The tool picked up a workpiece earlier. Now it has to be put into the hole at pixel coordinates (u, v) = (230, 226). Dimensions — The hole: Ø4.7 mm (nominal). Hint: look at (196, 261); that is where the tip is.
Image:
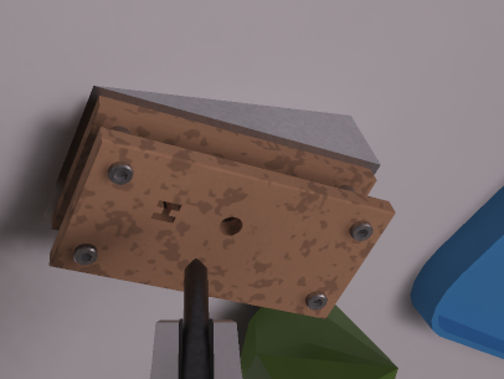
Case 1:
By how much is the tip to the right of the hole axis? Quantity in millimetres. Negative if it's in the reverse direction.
-7.6

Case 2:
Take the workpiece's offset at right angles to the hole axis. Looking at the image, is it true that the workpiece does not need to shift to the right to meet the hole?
No

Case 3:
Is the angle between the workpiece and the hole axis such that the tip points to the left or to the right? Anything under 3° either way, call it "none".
right

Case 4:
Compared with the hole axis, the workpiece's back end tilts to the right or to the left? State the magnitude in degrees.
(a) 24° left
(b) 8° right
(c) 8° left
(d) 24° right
c

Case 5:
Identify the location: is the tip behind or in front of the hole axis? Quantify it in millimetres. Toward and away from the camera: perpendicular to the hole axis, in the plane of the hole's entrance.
5.1 mm in front

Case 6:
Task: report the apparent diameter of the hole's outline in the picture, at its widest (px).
24

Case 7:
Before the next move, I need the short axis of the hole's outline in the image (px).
18

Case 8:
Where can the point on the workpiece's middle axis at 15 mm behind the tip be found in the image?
(196, 330)

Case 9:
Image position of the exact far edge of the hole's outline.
(232, 235)

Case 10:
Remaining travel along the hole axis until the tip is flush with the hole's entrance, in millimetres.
12.0 mm

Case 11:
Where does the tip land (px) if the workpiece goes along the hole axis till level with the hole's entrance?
(187, 215)
